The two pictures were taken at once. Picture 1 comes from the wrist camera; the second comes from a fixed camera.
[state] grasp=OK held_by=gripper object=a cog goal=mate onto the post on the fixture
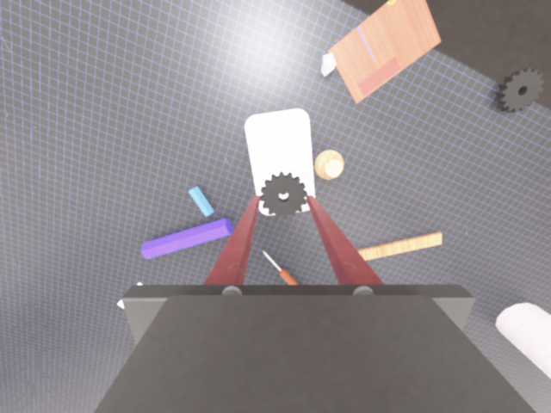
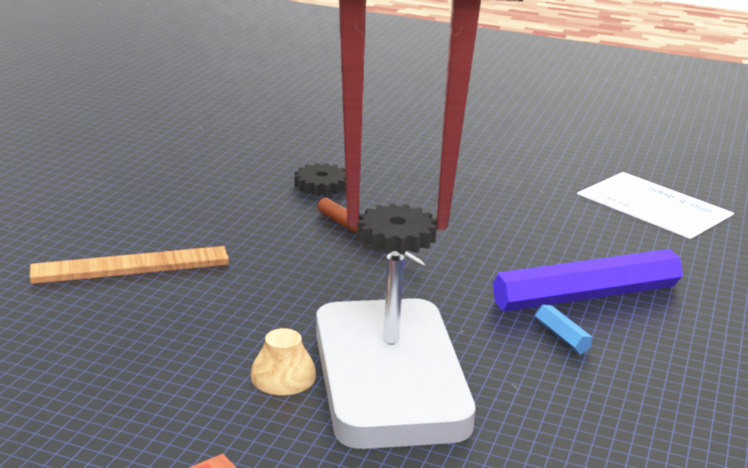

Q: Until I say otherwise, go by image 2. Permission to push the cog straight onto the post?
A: Yes. It's lined up and straight, so slide it straight on.
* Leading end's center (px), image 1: [283, 194]
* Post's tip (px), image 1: [283, 190]
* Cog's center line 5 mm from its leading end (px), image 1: [283, 196]
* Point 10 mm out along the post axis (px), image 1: [283, 194]
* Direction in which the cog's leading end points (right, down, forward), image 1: [0.00, -0.35, 0.94]
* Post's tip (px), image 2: [395, 253]
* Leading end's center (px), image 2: [396, 235]
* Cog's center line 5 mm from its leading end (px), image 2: [397, 226]
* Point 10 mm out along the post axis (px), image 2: [396, 234]
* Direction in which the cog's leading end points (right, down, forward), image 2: [-0.04, 0.89, 0.45]
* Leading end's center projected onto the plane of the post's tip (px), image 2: [395, 253]
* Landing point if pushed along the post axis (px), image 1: [283, 190]
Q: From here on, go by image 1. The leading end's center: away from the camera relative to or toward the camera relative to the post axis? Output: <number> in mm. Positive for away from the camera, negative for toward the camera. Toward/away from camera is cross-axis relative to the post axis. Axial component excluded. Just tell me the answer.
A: 0.0
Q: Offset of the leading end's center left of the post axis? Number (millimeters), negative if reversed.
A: 0.0
